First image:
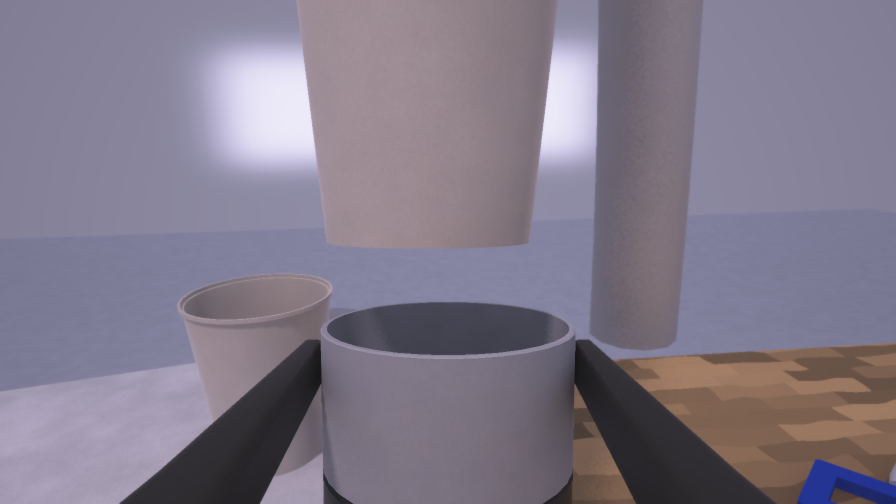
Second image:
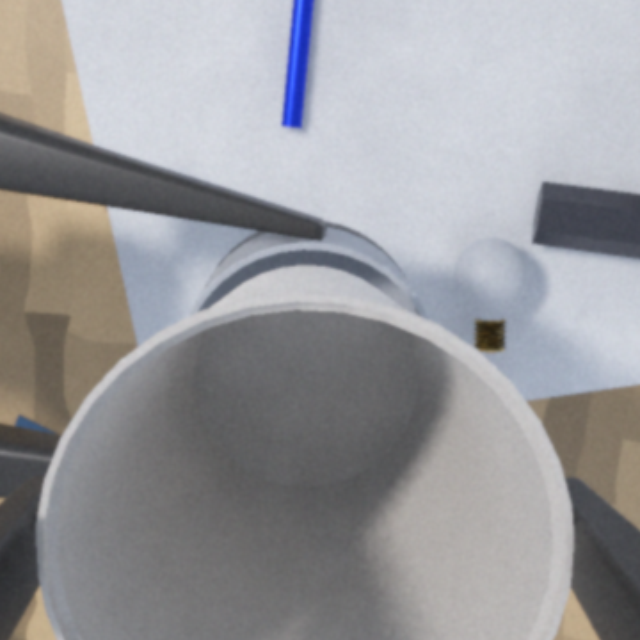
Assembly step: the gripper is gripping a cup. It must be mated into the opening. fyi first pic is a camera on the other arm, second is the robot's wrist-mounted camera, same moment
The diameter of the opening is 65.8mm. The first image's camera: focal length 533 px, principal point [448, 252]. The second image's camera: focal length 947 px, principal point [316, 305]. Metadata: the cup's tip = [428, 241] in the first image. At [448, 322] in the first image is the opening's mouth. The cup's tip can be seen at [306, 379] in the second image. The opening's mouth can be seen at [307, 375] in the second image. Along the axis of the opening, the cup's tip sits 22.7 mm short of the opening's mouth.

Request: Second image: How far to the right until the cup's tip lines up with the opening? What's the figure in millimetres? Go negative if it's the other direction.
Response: 0.3
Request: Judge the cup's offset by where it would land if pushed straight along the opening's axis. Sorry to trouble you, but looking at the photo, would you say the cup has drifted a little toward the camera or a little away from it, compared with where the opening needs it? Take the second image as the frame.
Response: toward
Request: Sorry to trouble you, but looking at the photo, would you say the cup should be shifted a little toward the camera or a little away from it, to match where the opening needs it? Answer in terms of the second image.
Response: away
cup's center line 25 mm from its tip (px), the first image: [428, 148]
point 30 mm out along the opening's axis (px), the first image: [448, 214]
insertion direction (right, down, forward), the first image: [0.00, 1.00, 0.08]
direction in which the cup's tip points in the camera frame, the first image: [0.00, 1.00, 0.08]
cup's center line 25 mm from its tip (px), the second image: [306, 413]
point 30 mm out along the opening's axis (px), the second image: [307, 411]
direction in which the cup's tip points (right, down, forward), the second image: [-0.01, -0.20, 0.98]
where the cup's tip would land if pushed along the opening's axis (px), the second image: [306, 355]
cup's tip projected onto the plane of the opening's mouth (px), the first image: [429, 323]
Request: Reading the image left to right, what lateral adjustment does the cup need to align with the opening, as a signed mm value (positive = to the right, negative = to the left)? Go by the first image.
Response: +5.2 mm
